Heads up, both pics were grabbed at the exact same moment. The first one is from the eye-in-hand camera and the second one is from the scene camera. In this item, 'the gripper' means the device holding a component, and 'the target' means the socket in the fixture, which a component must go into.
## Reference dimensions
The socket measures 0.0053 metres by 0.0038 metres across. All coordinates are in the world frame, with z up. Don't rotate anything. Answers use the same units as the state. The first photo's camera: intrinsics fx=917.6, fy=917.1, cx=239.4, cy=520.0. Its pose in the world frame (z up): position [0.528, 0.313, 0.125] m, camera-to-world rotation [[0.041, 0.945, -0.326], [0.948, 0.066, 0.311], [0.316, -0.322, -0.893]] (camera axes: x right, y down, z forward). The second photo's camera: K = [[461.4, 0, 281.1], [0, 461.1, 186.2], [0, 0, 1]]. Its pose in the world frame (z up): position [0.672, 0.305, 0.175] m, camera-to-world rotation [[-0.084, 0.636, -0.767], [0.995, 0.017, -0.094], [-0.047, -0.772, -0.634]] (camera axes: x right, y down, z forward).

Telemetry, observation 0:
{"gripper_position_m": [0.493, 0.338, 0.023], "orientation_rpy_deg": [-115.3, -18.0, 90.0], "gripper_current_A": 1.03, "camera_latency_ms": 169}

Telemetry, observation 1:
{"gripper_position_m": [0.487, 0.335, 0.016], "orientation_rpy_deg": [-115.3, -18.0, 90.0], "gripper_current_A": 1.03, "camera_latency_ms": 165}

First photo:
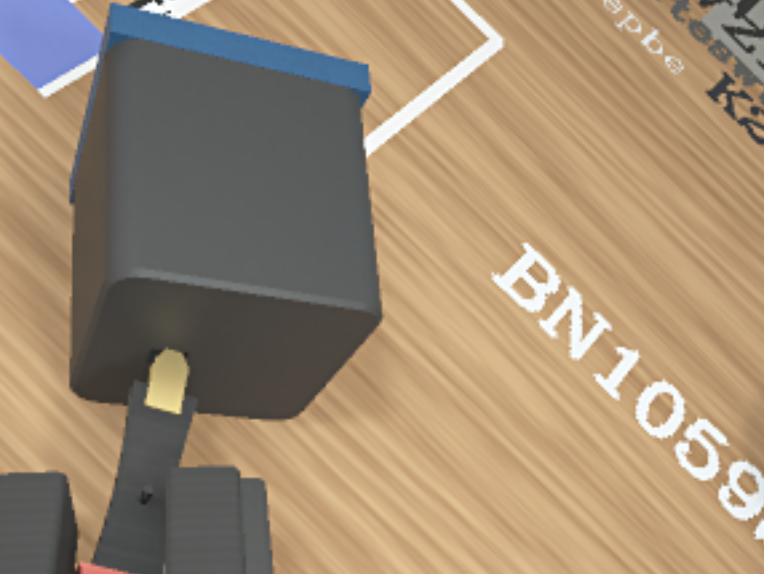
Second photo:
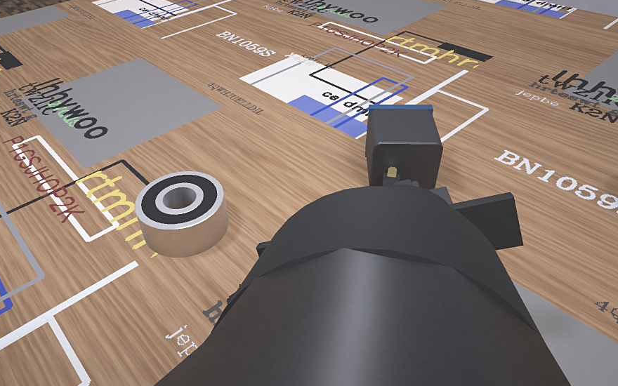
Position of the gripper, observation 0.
[0.493, 0.338, 0.023]
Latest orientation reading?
[-115.3, -18.0, 90.0]
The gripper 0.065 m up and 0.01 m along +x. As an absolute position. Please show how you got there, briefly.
Now at [0.487, 0.335, 0.016]
Move by [0.010, 0.000, 0.065]
x: 0.487 + 0.010 = 0.497
y: 0.335 + 0.000 = 0.335
z: 0.016 + 0.065 = 0.081
Answer: [0.497, 0.335, 0.081]
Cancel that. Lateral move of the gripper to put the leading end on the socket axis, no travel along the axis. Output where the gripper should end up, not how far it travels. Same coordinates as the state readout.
[0.487, 0.335, 0.014]
